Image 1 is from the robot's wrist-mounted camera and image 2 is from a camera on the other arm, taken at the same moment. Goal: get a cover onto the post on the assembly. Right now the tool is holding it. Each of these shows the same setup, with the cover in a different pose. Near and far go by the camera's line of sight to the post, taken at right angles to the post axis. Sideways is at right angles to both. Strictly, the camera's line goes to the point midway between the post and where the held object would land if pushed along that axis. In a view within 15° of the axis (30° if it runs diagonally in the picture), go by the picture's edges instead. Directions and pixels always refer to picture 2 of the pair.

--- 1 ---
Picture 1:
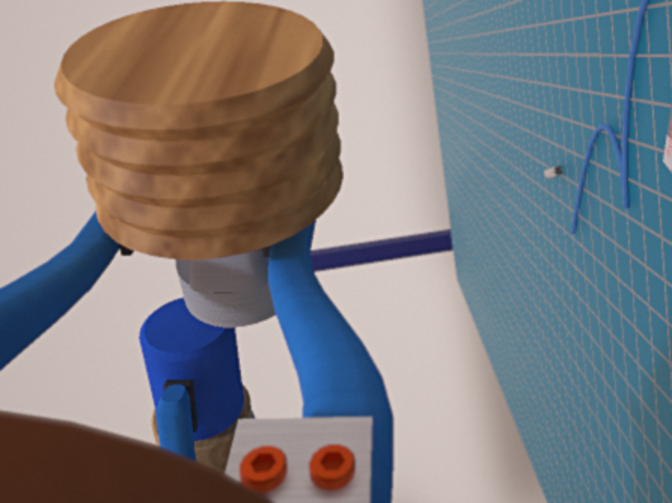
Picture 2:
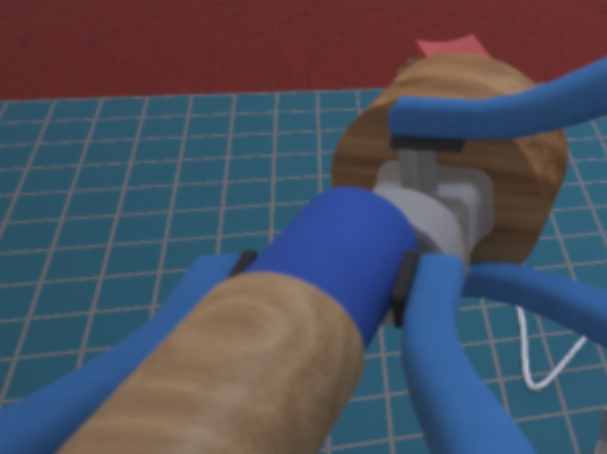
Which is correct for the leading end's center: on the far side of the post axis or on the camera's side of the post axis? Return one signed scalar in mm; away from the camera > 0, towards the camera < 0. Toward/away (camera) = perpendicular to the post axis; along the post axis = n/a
12.5
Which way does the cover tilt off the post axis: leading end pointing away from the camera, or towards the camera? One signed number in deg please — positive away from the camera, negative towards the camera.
4
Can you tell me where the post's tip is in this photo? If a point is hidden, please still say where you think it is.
[360, 238]

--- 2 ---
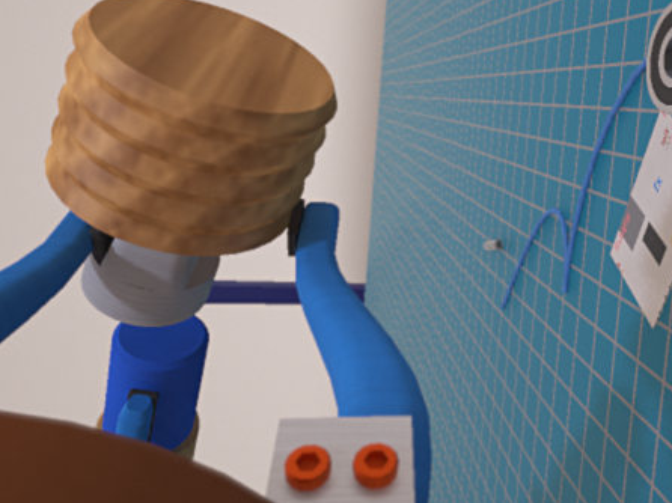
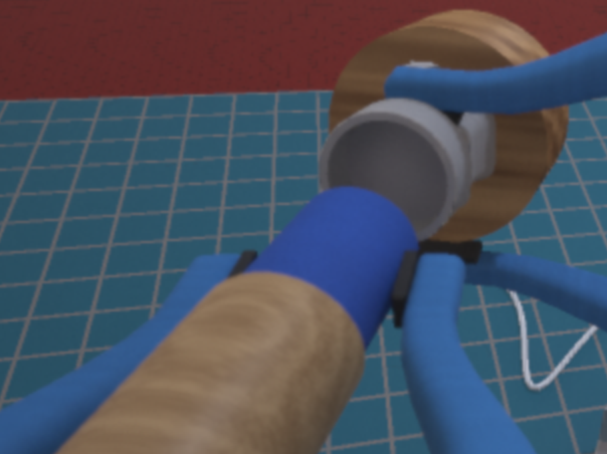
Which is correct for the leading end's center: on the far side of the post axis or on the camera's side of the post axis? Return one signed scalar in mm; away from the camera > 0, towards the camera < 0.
-4.1
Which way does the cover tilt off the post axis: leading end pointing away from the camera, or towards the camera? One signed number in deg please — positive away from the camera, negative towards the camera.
-5
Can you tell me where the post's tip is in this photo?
[360, 238]
